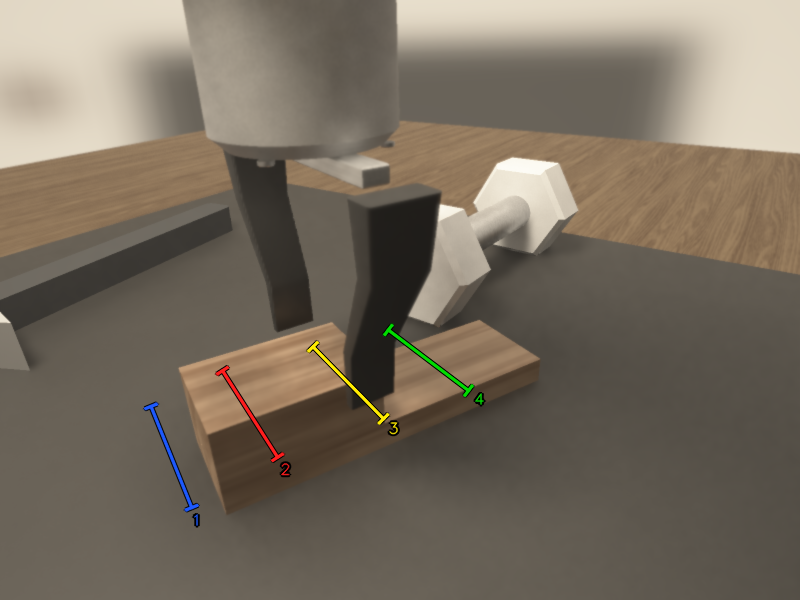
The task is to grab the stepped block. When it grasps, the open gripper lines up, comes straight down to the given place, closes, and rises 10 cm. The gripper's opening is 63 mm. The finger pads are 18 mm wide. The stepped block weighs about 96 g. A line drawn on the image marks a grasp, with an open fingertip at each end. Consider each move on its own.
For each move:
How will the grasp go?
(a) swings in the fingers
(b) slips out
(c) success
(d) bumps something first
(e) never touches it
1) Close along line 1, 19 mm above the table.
e
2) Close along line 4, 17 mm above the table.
e
